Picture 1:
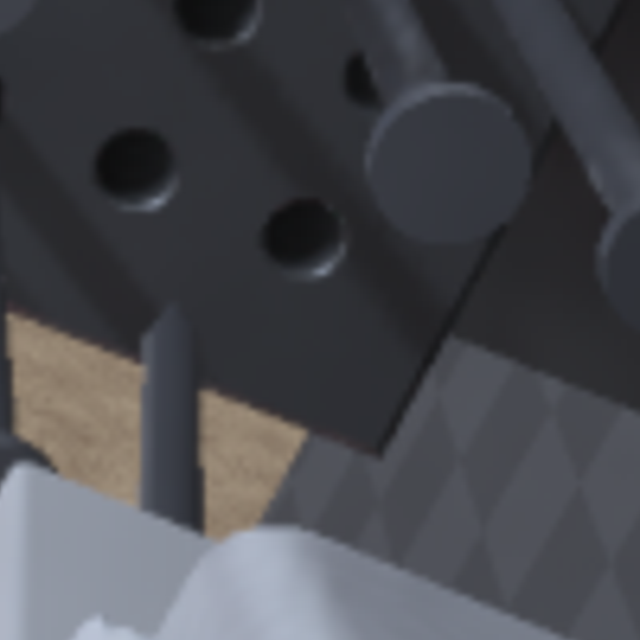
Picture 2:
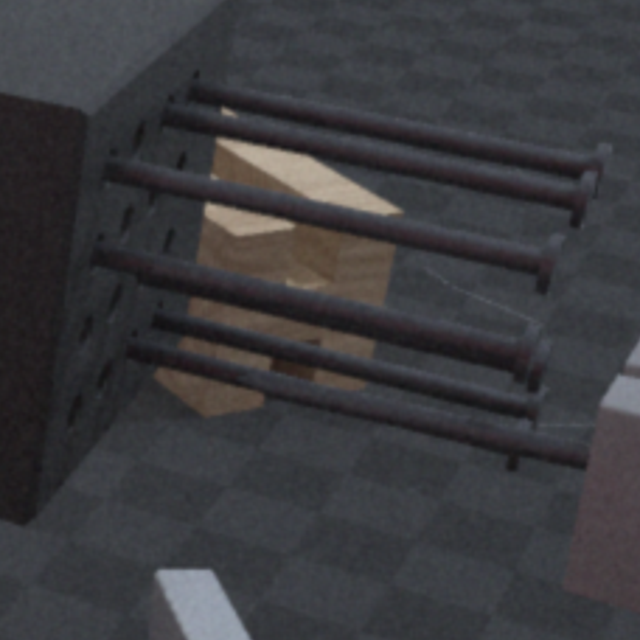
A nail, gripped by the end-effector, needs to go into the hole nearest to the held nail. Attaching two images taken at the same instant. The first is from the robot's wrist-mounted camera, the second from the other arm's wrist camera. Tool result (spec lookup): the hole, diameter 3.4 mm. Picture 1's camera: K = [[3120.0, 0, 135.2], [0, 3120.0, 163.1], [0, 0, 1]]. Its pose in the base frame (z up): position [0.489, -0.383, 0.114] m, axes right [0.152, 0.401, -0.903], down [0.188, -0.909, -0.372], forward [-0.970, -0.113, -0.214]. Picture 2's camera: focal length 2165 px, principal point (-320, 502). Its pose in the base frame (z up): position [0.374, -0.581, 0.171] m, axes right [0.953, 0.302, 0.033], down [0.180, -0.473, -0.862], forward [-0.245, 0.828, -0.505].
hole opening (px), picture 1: (136, 169)
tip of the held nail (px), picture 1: (173, 307)
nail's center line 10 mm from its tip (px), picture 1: (171, 430)
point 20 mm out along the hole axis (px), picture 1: (174, 366)
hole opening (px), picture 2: (85, 334)
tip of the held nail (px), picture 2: (236, 377)
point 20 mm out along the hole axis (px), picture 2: (302, 389)
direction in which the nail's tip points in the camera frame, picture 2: [-0.84, -0.25, 0.49]
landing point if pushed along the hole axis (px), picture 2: (85, 339)
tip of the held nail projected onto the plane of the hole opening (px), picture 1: (146, 173)
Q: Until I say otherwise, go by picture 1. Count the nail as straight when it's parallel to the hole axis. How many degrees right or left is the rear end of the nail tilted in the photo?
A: 5° left.
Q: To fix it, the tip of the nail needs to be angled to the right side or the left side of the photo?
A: It needs to be angled to the left side.
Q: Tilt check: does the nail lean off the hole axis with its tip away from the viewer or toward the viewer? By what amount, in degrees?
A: 1 deg toward
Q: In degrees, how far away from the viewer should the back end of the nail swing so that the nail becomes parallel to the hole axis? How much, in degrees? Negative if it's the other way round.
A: -1
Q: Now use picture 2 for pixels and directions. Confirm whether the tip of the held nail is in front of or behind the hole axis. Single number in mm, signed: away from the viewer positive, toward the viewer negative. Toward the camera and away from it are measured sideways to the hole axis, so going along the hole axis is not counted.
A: 0.2
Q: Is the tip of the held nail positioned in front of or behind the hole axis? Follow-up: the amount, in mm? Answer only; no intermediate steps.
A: 0.2 mm behind
